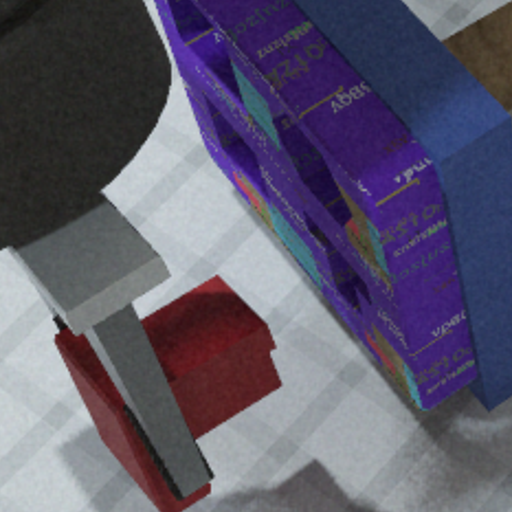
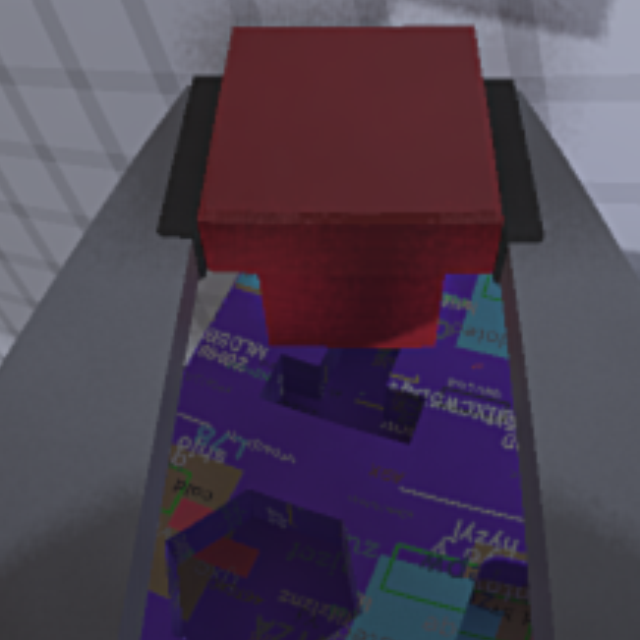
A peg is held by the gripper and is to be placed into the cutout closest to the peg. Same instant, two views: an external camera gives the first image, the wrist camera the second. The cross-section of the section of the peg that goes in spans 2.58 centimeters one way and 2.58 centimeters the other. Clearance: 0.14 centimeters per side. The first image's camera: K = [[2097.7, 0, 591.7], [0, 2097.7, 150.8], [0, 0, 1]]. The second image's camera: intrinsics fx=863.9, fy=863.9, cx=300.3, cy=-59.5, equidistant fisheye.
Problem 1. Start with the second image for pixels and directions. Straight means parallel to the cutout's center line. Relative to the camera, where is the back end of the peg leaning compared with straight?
Toward the camera
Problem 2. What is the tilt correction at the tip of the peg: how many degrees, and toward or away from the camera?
3° toward the camera
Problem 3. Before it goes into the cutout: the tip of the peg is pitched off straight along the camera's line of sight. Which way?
Away from the lens
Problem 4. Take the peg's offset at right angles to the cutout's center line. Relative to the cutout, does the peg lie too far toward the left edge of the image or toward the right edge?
It lies too far toward the left edge.
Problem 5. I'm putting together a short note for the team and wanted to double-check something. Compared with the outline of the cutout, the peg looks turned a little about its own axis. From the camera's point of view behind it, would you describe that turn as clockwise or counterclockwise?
Counterclockwise
